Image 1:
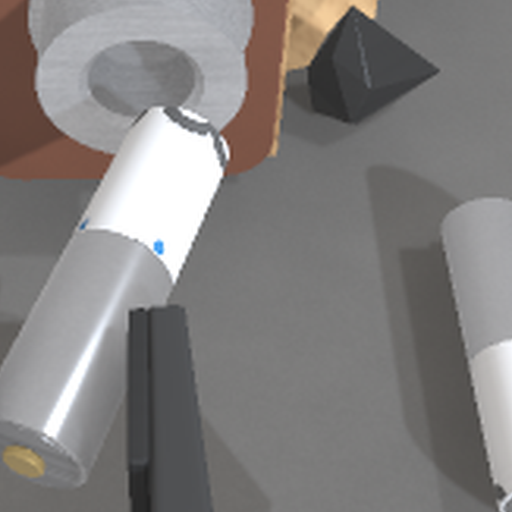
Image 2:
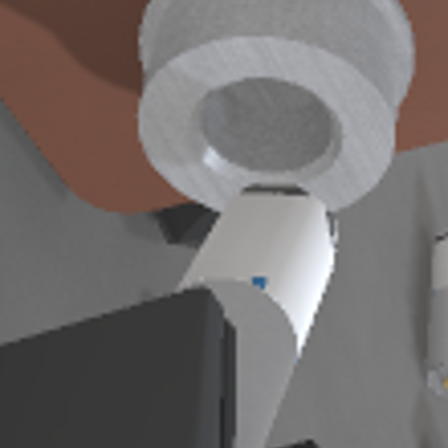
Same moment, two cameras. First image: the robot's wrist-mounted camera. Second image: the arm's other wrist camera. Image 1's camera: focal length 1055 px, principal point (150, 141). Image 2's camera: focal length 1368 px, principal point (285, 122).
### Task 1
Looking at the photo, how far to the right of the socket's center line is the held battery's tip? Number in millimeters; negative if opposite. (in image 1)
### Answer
5.5
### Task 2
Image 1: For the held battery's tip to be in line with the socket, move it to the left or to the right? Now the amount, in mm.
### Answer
left, 5.5 mm
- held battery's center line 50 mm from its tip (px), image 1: (26, 456)
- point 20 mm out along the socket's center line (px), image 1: (142, 191)
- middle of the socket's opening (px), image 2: (265, 134)
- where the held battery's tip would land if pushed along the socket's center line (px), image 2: (287, 163)
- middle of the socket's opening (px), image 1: (141, 86)
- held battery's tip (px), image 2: (279, 235)
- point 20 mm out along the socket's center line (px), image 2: (248, 262)
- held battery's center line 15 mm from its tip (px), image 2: (247, 300)
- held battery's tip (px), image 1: (181, 142)
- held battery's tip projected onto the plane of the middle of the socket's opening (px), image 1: (178, 83)
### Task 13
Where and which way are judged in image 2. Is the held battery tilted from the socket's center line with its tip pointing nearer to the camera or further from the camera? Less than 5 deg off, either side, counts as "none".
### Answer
further
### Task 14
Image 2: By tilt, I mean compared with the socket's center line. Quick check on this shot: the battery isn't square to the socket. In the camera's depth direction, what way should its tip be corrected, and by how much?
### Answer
Toward the camera, 20°
